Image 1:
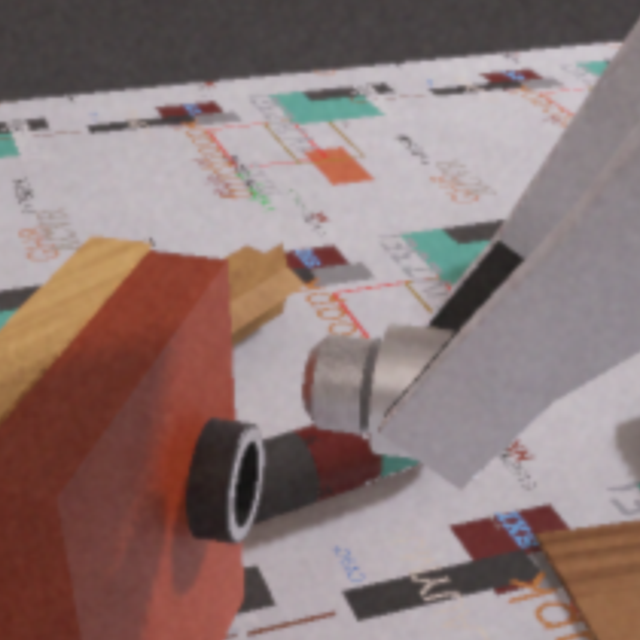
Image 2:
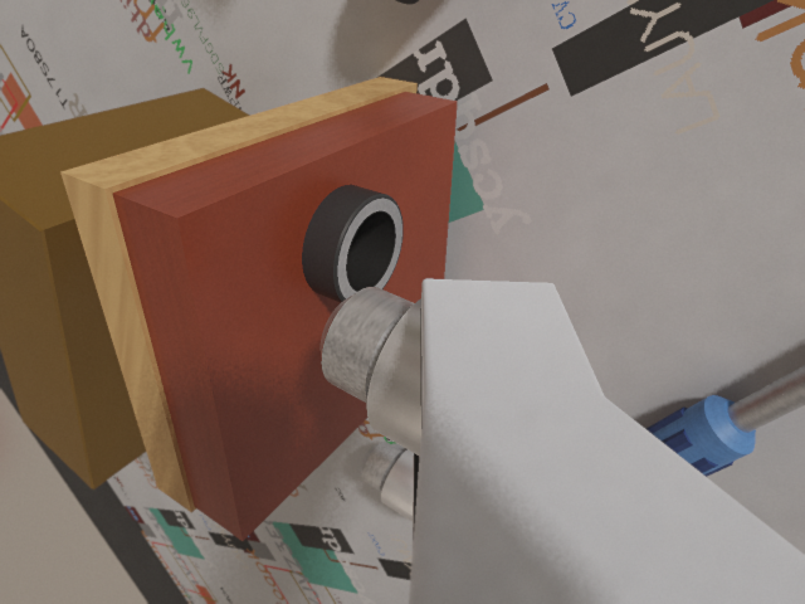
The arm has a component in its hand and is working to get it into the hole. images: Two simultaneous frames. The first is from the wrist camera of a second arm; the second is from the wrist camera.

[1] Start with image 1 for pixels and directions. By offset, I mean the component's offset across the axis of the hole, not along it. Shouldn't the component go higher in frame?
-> No

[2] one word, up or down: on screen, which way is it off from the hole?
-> up

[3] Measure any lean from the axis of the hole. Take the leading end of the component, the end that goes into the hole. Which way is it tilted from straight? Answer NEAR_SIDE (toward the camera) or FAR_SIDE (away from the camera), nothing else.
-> FAR_SIDE

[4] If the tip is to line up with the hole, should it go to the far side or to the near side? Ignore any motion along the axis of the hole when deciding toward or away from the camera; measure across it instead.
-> far side

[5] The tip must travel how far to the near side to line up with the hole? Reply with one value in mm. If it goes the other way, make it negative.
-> -14.4
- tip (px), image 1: [311, 379]
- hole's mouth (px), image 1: [246, 484]
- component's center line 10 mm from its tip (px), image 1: [363, 386]
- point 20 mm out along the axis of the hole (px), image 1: [342, 499]
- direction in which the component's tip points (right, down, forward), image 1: [-0.97, -0.15, 0.21]
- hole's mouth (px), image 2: [372, 252]
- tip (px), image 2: [344, 330]
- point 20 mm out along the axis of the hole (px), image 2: [454, 280]
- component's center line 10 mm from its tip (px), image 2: [392, 353]
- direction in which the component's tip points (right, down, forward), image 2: [-0.82, -0.35, 0.46]
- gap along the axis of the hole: 13.3 mm
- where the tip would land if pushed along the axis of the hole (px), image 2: [286, 305]
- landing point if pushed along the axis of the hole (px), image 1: [242, 370]

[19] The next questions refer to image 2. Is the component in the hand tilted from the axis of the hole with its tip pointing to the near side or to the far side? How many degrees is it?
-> 0 degrees

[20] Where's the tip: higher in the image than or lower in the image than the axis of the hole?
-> lower
